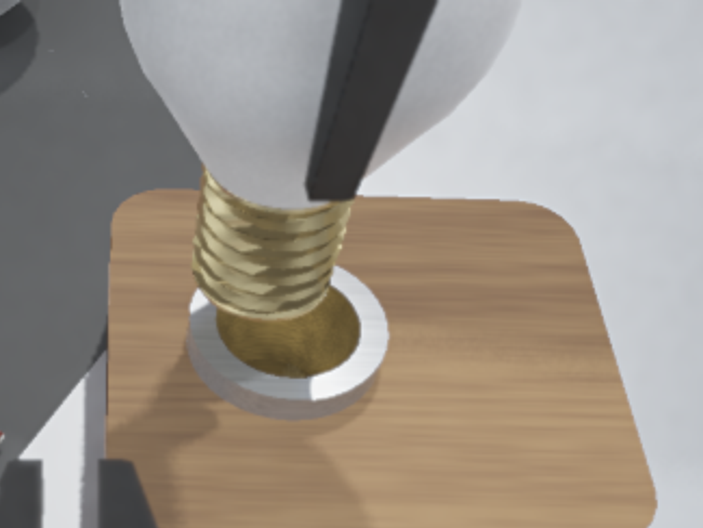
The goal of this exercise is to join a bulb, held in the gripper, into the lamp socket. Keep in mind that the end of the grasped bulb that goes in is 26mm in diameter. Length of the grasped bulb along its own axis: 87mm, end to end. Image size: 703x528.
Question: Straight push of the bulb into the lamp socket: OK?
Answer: No. Move the bulb 6.9 mm right. Then slide it straight in.
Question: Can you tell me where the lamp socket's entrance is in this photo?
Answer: [288, 322]
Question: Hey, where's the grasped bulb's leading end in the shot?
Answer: [260, 274]
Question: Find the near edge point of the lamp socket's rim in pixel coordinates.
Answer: [277, 376]
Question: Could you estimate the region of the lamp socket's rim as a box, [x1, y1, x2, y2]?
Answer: [215, 270, 361, 378]
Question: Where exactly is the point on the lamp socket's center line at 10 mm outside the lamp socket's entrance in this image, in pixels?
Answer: [297, 284]
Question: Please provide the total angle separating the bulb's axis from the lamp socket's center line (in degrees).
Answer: 1
